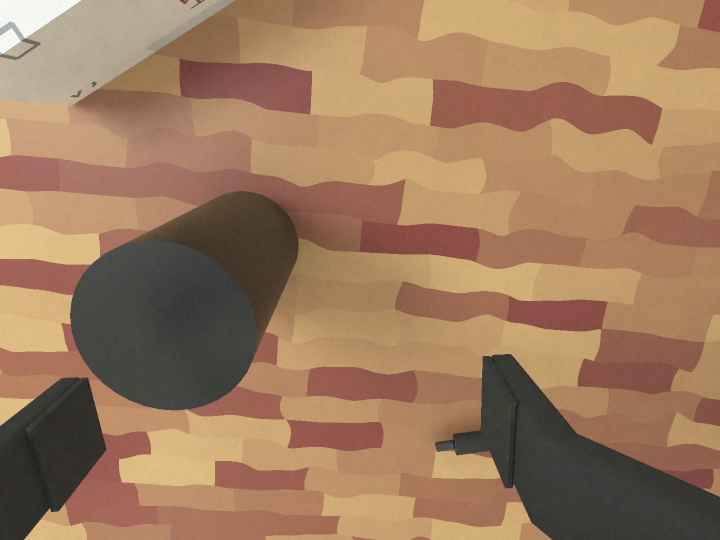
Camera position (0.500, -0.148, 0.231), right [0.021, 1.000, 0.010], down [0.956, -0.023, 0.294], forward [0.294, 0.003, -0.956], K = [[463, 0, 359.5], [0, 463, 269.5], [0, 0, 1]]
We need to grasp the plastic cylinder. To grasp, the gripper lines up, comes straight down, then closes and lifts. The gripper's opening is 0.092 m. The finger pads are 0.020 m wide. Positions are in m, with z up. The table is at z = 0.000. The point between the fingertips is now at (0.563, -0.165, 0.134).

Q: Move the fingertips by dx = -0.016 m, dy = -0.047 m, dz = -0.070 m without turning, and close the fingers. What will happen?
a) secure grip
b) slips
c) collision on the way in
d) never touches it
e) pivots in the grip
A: a

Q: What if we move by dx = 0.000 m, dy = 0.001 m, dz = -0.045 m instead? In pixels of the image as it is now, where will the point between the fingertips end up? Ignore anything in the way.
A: (309, 326)

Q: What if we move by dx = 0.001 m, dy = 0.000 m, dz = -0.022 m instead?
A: (298, 363)

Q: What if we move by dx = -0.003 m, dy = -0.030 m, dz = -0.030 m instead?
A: (203, 341)

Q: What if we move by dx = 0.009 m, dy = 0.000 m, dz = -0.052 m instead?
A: (311, 341)

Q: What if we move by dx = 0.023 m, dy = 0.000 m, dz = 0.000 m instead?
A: (295, 482)

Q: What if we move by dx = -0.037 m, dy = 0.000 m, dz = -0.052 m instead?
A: (303, 211)

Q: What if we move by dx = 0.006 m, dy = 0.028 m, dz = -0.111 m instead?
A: (382, 278)

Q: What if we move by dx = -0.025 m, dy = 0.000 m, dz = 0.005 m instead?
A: (278, 315)
